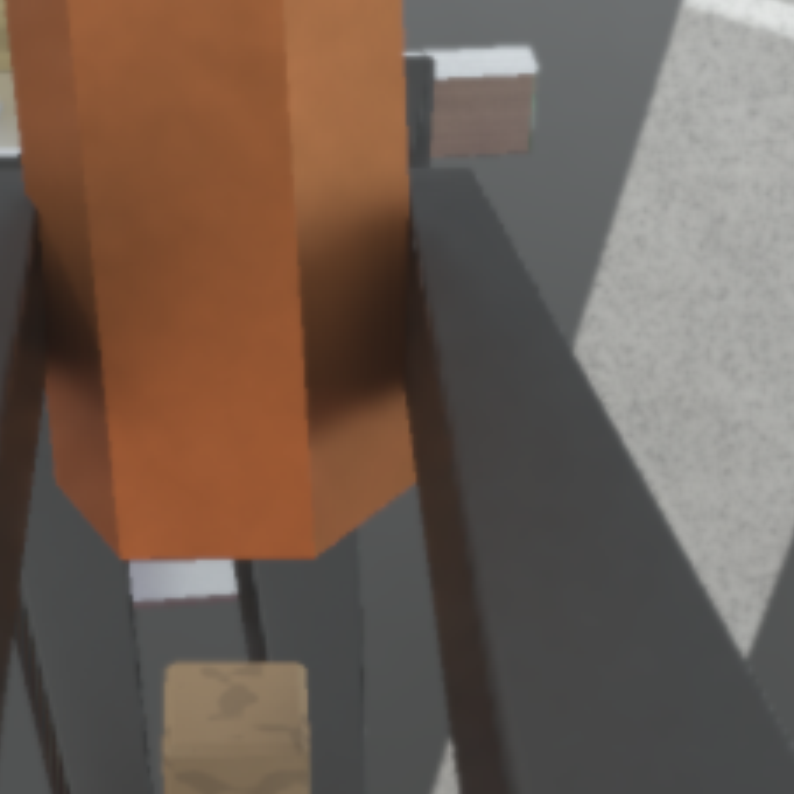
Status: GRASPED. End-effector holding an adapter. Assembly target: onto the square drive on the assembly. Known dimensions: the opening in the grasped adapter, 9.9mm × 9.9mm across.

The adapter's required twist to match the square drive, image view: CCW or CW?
CCW
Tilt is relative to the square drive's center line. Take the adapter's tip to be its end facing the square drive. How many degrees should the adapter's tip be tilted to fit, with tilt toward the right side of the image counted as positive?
-4°
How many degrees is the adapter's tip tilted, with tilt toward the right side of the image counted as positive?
4°
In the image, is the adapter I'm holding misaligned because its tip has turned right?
Yes
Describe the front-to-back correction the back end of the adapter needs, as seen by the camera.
Leaning toward the camera
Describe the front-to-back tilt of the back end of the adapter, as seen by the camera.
Leaning away from the camera
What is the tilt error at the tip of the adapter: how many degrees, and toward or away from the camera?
7° toward the camera
